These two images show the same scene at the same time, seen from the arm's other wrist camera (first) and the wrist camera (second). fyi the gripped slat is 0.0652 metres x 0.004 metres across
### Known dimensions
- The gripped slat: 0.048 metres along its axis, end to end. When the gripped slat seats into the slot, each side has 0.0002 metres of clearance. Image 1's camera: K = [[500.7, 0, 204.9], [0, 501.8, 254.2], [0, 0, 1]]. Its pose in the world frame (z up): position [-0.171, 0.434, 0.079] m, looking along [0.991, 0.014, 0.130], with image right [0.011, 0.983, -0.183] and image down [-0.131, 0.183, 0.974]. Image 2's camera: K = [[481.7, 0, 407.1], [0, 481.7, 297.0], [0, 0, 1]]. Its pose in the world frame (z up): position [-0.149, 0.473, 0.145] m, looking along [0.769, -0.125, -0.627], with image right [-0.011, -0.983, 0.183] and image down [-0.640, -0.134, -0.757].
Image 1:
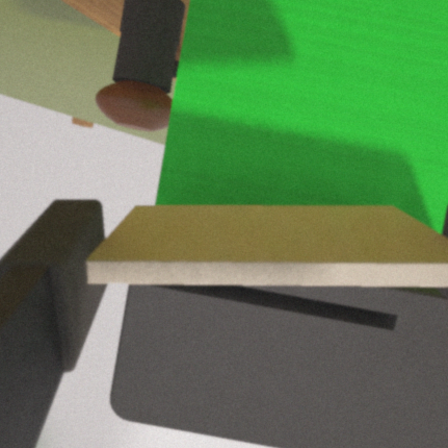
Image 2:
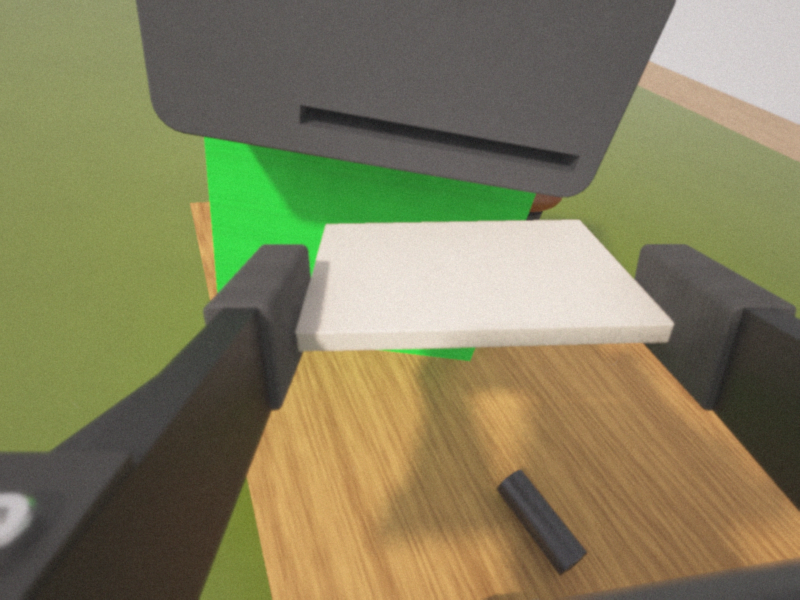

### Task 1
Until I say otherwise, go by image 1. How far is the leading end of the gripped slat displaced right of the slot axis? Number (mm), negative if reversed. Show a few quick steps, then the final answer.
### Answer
Leading end at (262, 213), slot at (274, 300)
Gap along the axis ≈ 1.3 mm
Pushed straight in, it lands at (262, 212)
Its miss has a component of 13.7 px left
Scale that way ≈ 3.83 px/mm
Offset = 13.7 / 3.83 = 3.6 mm
=> -3.6
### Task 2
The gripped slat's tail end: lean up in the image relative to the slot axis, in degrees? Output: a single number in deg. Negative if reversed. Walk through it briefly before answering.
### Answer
Leading end at (262, 213)
30 mm back along its center line: (273, 244)
If it were straight, that would be at (278, 220)
The difference has a component of 23.7 px down in the image
At about 5.07 px/mm, that's 23.7 / 5.07 = 4.7 mm
Its tail end leans asin(4.7 / 30) = 9° that way, so its leading end points up in the image
=> -9
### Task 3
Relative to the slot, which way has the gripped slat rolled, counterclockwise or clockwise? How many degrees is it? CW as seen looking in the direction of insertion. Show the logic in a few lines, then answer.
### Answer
Across its leading end, its midline runs from (136, 212) to (391, 213)
Matched to the slot, that would run from (137, 189) to (387, 236)
So it's rolled about 11° counterclockwise
=> counterclockwise, 11 degrees
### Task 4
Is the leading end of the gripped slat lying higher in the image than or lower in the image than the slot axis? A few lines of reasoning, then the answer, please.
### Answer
Leading end at (262, 213), slot at (274, 300)
Gap along the axis ≈ 1.3 mm
Pushed straight in, it lands at (262, 212)
Its miss has a component of 87.6 px up in the image
Scale that way ≈ 3.8 px/mm
Offset = 87.6 / 3.8 = 23.1 mm
=> higher
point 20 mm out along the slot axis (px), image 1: (285, 320)
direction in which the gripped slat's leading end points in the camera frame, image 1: [0.04, -0.28, 0.96]
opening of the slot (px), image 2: (443, 140)
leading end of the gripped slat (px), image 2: (453, 229)
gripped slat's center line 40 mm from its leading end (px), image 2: (478, 312)
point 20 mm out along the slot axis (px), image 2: (450, 179)
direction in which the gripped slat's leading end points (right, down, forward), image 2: [-0.04, -0.51, 0.86]
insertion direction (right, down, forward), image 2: [-0.01, -0.64, 0.77]
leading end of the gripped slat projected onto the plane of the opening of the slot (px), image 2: (452, 226)
